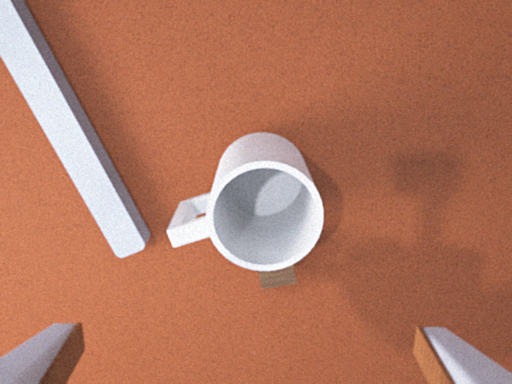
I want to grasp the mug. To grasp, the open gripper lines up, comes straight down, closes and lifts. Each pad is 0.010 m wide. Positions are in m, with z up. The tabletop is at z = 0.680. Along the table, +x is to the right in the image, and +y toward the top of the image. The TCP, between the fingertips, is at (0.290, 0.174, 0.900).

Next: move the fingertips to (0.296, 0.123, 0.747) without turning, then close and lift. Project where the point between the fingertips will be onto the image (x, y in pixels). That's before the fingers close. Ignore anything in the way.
(260, 259)

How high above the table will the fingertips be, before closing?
0.067 m

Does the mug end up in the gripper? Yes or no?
No

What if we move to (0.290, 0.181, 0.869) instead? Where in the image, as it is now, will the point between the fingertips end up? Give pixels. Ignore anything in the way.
(250, 267)

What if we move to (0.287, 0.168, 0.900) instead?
(238, 353)

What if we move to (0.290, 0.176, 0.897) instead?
(249, 326)

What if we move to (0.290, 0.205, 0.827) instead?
(250, 171)

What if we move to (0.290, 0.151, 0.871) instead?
(250, 342)

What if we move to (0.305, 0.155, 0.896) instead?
(296, 378)

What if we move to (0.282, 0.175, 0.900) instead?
(221, 333)
